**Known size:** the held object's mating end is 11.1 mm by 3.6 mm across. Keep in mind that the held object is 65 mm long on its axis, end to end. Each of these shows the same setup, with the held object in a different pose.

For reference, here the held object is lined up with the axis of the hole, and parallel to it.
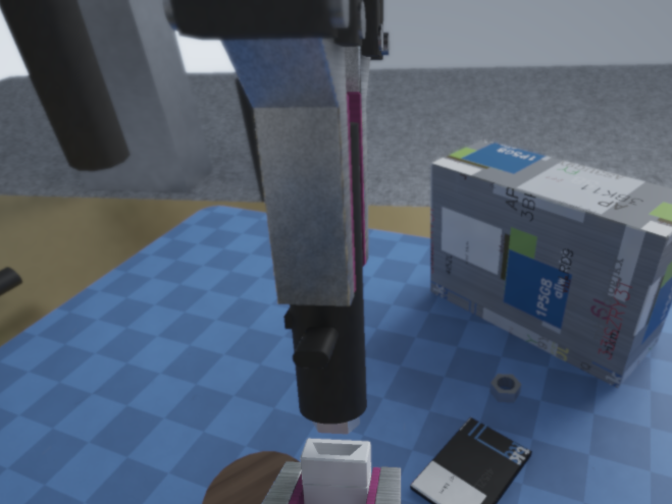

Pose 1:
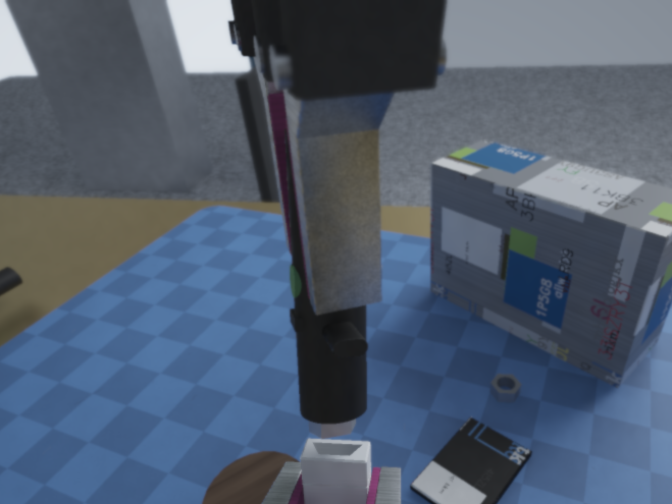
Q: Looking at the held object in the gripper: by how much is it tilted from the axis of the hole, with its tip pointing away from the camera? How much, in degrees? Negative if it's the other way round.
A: -5
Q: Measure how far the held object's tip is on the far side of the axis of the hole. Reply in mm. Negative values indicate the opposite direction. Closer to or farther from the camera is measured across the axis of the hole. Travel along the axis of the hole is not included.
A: 0.0

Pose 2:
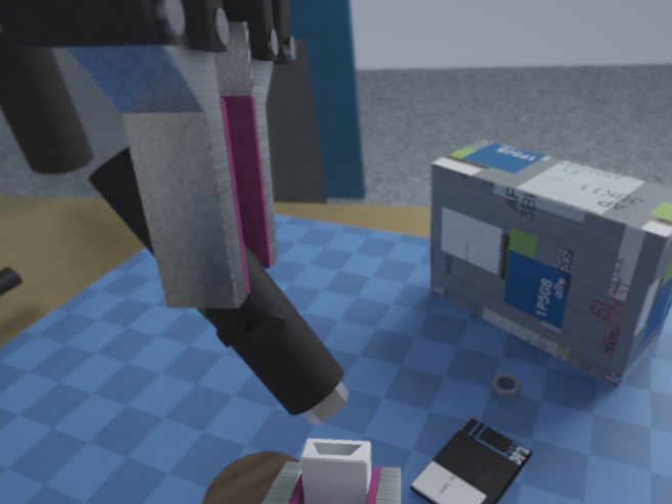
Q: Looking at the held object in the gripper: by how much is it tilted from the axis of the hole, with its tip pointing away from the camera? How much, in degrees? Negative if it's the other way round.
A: -6
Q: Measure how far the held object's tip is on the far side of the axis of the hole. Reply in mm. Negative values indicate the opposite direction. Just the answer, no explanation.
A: 0.1

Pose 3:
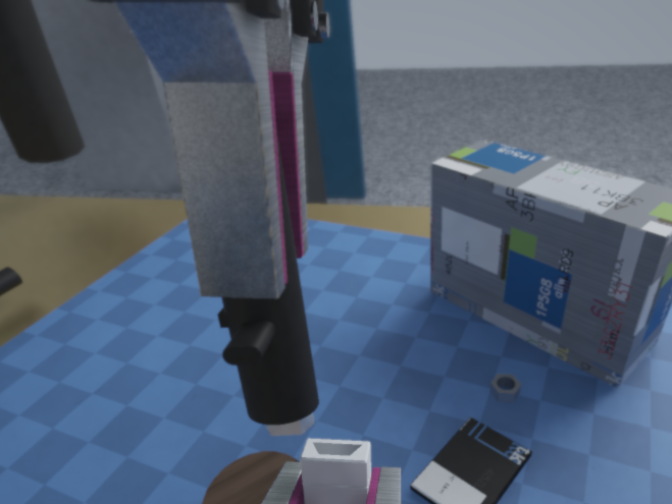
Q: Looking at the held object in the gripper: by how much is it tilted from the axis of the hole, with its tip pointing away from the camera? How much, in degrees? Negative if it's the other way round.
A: -1
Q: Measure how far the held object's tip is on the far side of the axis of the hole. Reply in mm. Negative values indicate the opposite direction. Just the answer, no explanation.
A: -3.1

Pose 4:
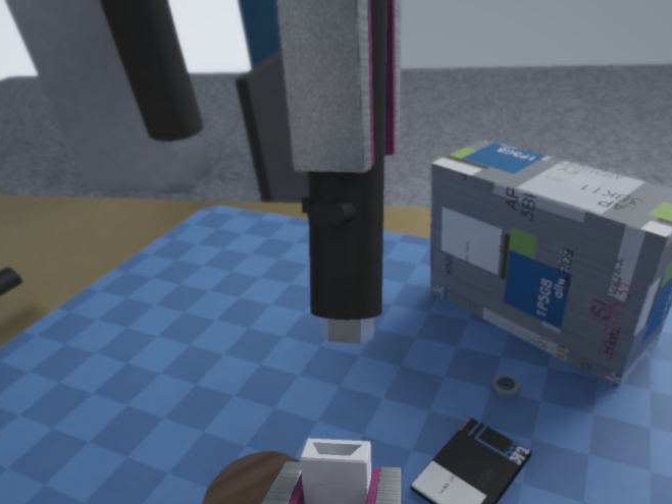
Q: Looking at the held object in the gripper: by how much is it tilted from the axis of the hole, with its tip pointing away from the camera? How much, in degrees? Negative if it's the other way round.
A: -10
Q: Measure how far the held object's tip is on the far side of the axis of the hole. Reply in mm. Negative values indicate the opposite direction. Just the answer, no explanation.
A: 0.7

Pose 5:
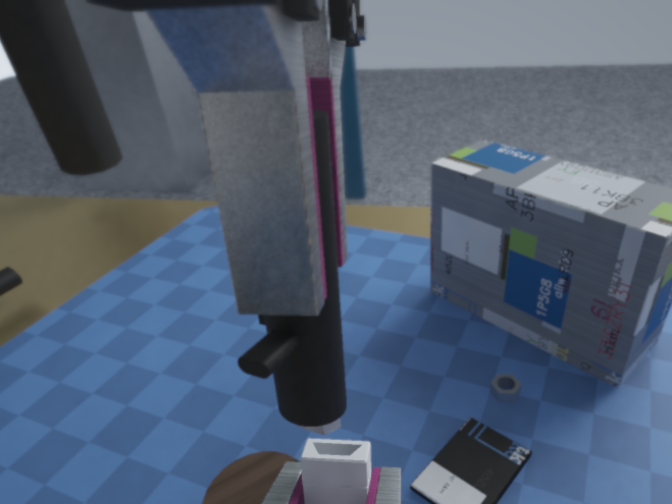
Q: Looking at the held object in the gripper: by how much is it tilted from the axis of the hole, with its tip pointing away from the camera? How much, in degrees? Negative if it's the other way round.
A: 6
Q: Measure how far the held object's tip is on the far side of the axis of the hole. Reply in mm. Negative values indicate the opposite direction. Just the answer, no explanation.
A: -1.6

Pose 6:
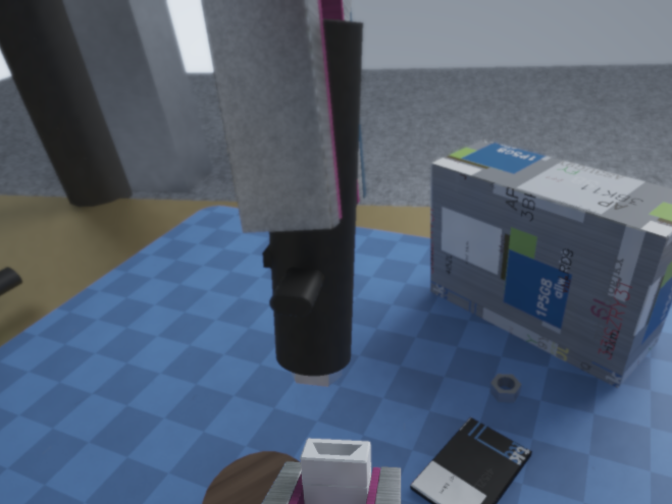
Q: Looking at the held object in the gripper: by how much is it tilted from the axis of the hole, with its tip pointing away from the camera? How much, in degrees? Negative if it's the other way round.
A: 7
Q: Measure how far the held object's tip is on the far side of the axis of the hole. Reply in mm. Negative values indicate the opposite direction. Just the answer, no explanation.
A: -3.6

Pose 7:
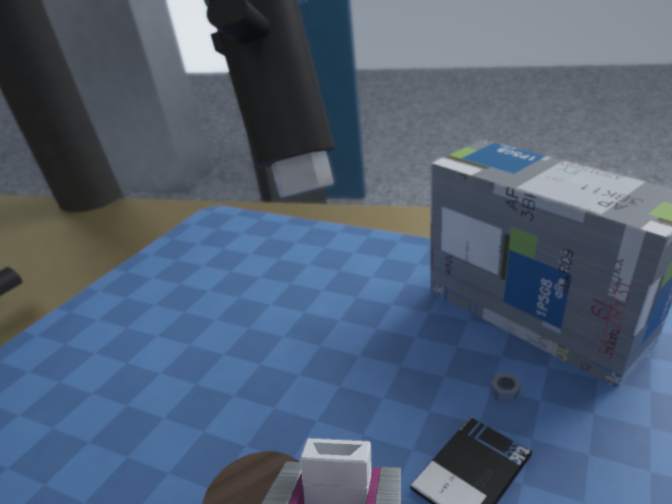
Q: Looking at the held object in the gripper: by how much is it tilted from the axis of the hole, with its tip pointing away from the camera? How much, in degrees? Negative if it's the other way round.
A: -13
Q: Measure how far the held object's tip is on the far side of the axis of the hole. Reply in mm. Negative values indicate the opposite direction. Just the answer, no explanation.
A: 2.7
